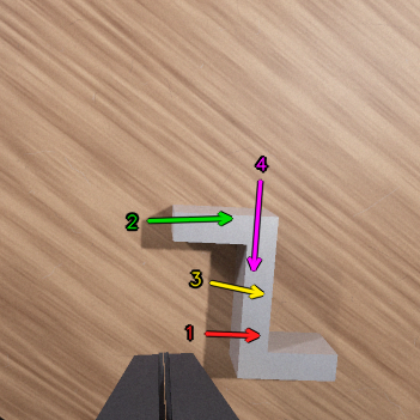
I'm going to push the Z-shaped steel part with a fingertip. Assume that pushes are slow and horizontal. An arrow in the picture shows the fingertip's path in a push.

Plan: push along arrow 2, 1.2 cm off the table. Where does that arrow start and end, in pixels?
From (149, 220) to (229, 218)

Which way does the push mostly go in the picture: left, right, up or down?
right

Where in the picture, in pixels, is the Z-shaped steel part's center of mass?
(252, 290)

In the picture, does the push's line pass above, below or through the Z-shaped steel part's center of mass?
Above it

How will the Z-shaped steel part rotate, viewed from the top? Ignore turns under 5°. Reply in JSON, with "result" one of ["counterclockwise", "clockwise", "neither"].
{"result": "clockwise"}
